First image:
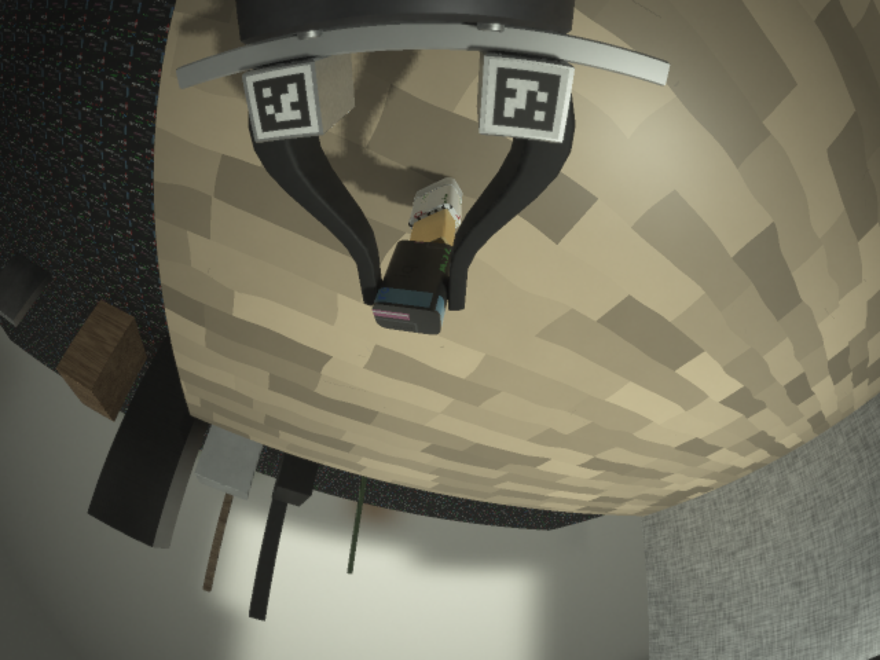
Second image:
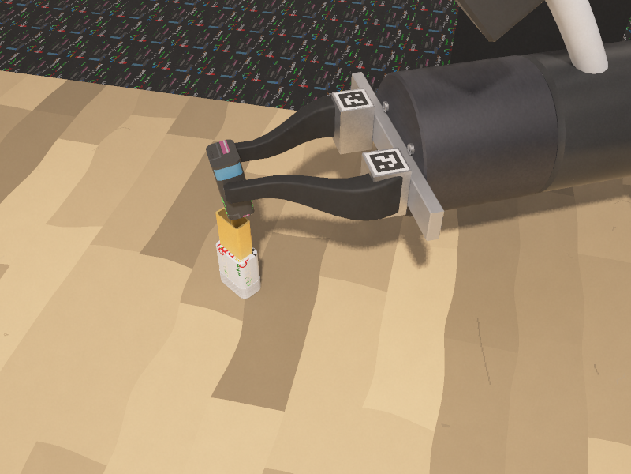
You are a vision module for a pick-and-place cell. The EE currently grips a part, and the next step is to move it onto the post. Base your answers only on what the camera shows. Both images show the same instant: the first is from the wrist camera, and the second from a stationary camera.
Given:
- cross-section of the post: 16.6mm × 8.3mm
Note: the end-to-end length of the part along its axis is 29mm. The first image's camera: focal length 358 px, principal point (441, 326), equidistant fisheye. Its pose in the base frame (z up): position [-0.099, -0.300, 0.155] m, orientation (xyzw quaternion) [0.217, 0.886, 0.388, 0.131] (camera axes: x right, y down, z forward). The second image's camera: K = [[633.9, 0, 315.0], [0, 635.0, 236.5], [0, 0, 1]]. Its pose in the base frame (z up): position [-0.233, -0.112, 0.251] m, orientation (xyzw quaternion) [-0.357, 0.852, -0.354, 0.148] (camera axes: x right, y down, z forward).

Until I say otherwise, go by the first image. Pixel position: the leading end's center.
(426, 254)
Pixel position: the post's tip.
(429, 252)
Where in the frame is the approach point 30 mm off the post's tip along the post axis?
(421, 309)
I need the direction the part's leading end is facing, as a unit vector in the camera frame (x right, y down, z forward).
[0.19, -0.82, 0.55]
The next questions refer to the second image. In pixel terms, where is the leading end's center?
(238, 205)
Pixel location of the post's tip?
(232, 216)
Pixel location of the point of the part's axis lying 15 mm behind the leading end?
(230, 178)
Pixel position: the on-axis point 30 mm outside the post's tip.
(226, 166)
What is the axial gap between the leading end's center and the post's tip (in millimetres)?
6.0
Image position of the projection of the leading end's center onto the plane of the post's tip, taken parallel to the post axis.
(239, 214)
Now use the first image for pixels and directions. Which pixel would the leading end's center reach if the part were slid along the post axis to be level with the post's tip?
(428, 244)
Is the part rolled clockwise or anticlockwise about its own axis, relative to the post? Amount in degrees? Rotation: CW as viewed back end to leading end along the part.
28 degrees clockwise
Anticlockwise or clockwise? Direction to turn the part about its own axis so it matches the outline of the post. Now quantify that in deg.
28 degrees anticlockwise
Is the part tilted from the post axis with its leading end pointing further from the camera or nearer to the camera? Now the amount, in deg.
9 degrees nearer
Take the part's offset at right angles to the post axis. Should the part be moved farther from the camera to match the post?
Yes
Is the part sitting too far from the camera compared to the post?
No
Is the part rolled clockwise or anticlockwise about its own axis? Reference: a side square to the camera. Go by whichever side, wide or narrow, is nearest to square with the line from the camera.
Anticlockwise
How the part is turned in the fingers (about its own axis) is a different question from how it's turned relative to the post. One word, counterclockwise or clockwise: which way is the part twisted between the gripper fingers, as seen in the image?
counterclockwise
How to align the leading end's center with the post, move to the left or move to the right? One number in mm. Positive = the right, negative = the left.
+1.1
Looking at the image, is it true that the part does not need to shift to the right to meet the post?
No
